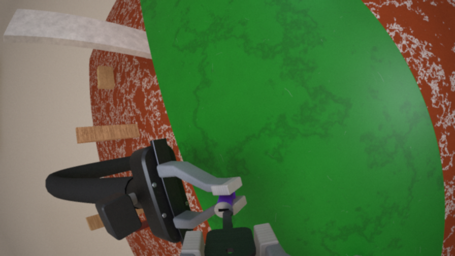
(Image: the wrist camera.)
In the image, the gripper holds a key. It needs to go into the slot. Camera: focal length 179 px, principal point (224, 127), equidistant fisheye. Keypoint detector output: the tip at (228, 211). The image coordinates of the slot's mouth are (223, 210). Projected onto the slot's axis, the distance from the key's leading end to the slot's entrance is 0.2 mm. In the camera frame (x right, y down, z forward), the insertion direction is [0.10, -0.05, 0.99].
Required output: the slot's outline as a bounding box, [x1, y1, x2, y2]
[218, 208, 229, 211]
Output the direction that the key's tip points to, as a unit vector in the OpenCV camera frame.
[-0.01, -0.05, 1.00]
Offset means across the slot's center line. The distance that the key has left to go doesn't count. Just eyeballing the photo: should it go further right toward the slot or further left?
It should go further left.
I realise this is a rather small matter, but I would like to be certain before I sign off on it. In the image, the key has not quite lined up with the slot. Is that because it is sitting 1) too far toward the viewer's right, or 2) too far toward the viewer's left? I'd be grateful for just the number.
1
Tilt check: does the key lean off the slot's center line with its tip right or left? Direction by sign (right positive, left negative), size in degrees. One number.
-6
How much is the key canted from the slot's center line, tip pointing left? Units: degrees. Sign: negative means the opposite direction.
6
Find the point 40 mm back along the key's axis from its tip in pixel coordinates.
(230, 249)
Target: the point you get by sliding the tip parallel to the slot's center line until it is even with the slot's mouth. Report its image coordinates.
(228, 211)
